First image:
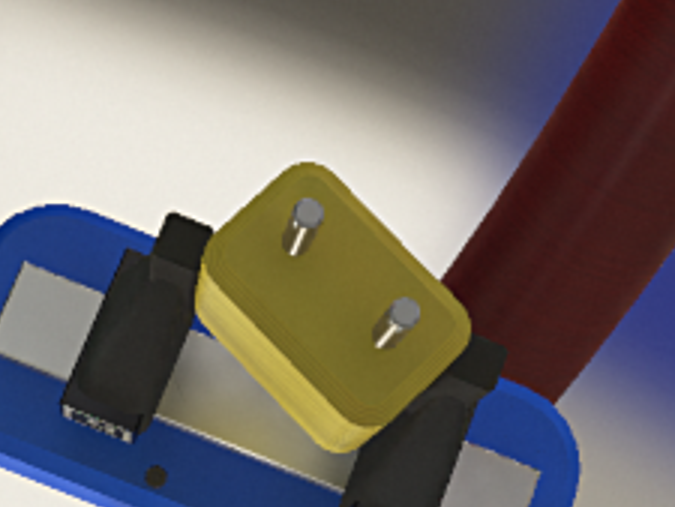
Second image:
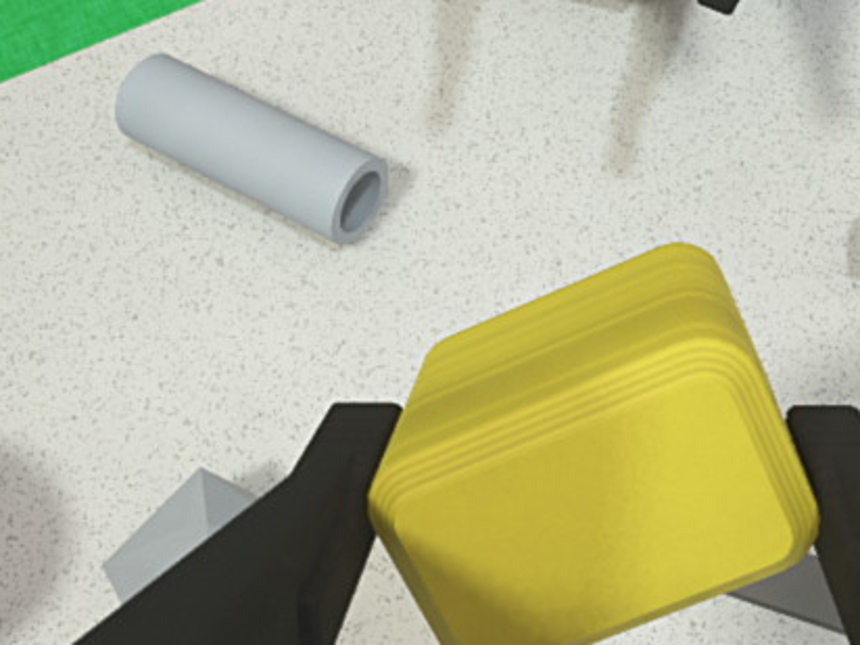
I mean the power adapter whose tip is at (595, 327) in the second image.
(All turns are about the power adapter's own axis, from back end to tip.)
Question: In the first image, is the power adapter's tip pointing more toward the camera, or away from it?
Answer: Toward
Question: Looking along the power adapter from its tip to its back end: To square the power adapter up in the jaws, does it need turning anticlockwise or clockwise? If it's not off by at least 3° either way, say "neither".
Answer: Anticlockwise
